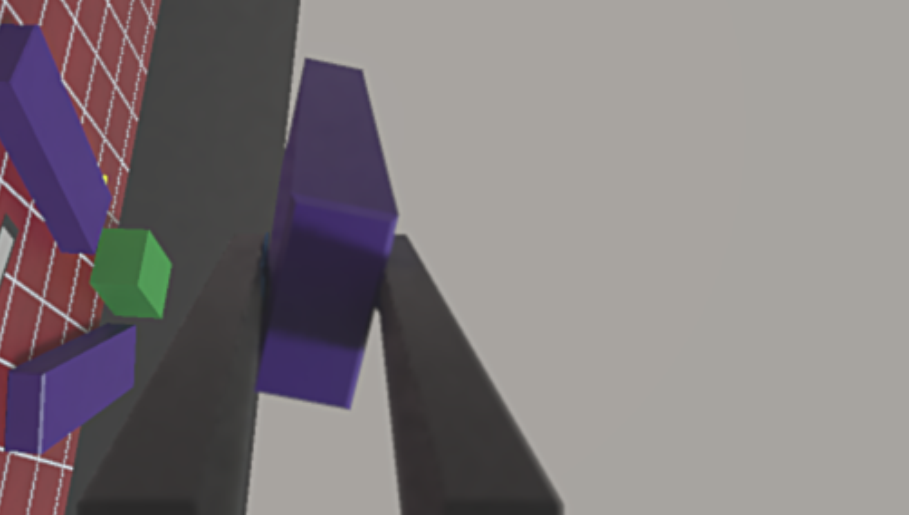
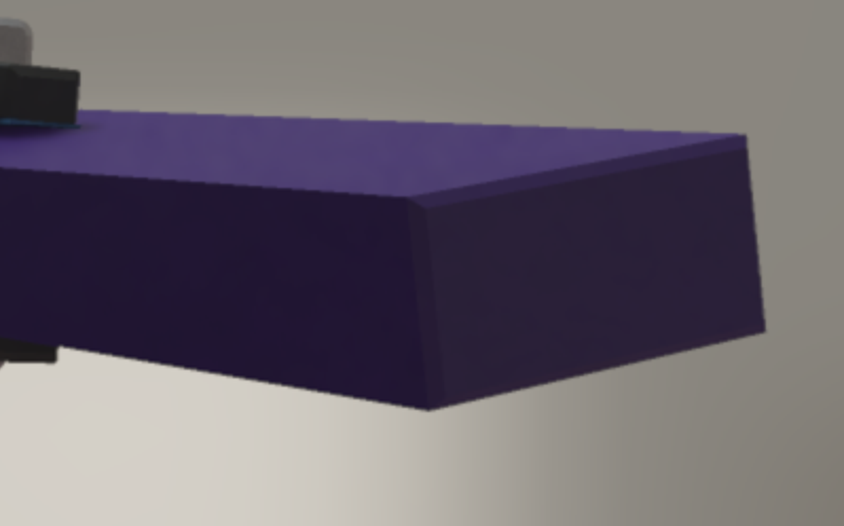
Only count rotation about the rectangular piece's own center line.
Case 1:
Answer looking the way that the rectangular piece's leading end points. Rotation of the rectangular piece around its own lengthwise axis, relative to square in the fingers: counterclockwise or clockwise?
clockwise
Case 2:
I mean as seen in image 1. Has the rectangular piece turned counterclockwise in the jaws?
no
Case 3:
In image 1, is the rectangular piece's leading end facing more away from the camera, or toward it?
away
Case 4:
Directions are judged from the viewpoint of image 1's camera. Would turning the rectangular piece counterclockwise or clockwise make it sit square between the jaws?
counterclockwise
